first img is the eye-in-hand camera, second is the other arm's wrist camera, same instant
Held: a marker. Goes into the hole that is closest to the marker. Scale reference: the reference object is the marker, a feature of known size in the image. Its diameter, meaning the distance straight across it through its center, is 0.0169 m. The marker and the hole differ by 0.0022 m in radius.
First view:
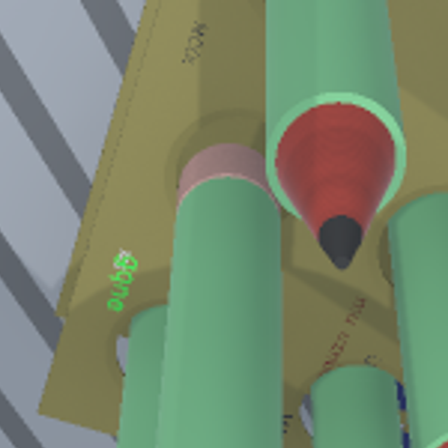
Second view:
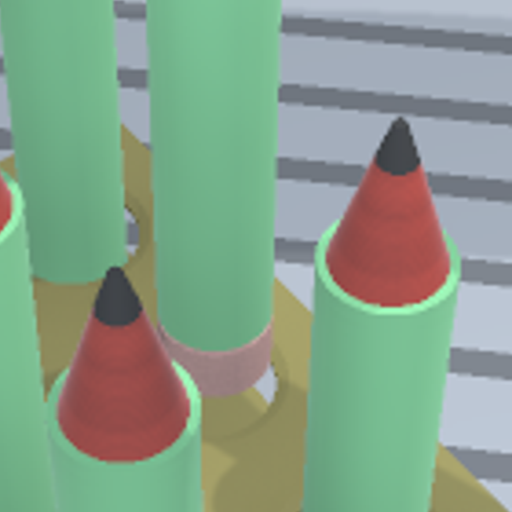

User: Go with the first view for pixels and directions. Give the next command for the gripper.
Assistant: It's lined up and straight, so guide it straight in.
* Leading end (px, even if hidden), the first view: (229, 189)
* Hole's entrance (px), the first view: (239, 182)
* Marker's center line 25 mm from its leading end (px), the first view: (226, 273)
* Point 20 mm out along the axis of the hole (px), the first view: (237, 246)
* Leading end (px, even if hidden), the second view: (215, 356)
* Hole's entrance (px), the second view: (205, 376)
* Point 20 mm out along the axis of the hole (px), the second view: (205, 289)
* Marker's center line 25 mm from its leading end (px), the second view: (214, 243)
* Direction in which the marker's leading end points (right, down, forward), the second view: [0.03, 0.73, 0.68]
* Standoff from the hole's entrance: 3.8 mm
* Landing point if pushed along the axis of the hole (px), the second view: (215, 372)
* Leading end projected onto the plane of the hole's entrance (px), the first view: (230, 178)
